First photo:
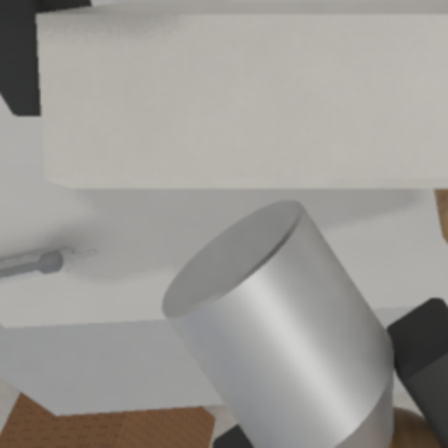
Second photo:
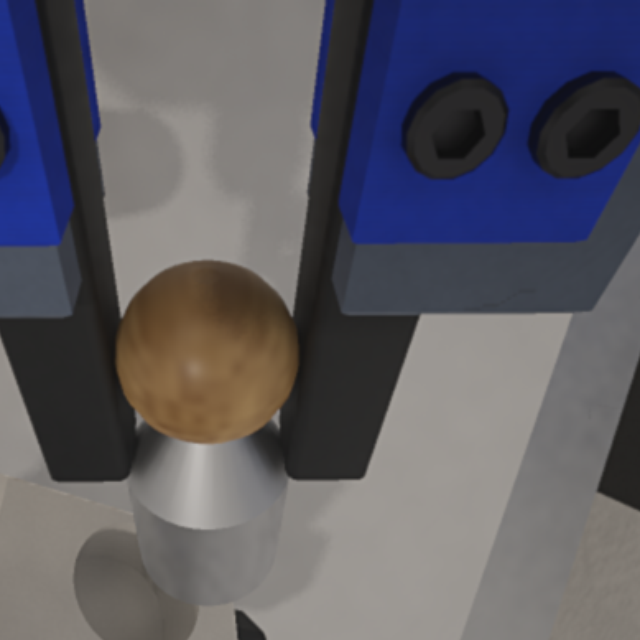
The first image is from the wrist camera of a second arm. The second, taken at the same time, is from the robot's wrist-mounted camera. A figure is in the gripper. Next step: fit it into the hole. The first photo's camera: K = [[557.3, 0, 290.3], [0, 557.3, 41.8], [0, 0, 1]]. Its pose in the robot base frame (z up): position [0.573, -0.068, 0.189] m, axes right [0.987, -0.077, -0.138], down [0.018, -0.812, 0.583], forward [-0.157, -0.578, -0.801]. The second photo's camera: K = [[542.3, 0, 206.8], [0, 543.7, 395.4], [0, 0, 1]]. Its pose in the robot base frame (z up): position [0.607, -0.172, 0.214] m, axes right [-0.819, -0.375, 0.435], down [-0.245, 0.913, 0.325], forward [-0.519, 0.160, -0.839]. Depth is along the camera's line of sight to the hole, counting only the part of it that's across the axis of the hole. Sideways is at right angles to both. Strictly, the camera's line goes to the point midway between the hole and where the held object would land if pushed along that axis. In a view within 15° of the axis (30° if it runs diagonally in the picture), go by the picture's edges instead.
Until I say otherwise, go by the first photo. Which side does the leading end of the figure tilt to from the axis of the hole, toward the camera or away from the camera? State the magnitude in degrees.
Away, 6°
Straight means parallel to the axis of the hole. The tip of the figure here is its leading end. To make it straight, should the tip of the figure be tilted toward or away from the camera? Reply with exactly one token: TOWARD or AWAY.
TOWARD
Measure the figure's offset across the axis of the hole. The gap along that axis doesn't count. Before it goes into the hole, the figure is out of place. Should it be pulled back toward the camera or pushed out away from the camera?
Pulled back
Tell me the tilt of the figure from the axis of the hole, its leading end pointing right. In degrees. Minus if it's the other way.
-33
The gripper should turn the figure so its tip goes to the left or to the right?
So the tip goes to the right.
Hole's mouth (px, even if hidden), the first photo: (266, 147)
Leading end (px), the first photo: (231, 250)
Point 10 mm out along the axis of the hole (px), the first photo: (266, 221)
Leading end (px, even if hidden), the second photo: (208, 539)
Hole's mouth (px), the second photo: (139, 585)
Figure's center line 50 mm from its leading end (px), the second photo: (206, 292)
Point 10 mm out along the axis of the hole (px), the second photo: (167, 558)
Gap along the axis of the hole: 15.2 mm
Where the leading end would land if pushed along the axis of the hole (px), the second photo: (163, 580)
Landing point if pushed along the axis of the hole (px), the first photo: (230, 143)
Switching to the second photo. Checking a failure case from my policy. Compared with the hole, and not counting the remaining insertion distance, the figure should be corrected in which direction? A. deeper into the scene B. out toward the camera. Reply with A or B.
B
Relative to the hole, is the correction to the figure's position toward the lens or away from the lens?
Toward the lens
